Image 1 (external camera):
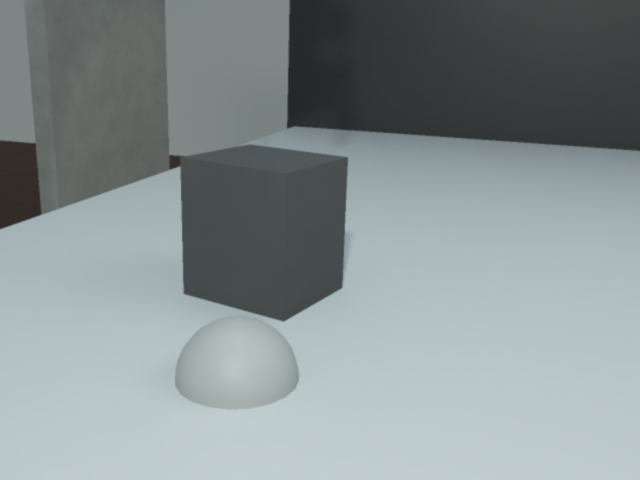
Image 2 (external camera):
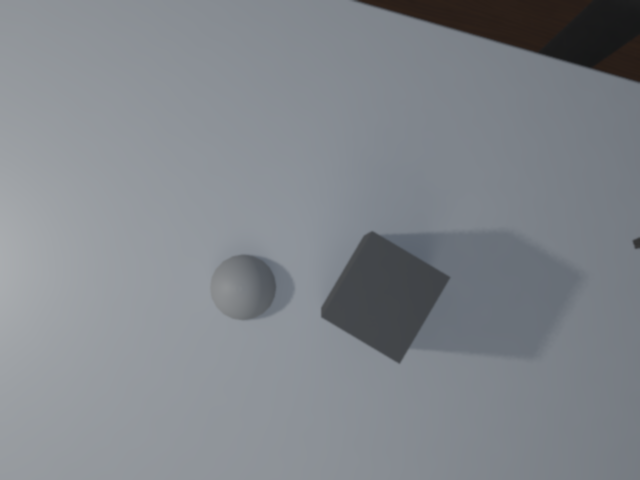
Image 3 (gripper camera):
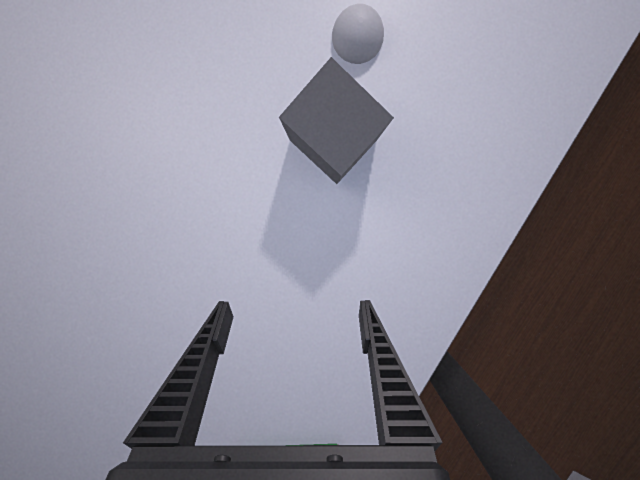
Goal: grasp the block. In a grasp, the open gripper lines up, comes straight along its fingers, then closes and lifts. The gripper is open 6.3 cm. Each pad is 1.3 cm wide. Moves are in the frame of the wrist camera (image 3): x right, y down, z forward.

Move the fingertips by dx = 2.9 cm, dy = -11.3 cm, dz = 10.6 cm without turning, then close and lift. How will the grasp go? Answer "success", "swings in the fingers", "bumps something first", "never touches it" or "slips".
bumps something first

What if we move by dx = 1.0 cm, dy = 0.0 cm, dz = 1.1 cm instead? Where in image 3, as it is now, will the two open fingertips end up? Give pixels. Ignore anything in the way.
[257, 303] and [375, 302]

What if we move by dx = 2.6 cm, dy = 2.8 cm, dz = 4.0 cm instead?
[291, 338] and [391, 337]

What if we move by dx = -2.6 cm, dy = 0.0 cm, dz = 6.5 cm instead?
[223, 287] and [311, 286]

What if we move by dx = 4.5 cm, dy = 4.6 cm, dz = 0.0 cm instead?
[323, 402] and [451, 401]
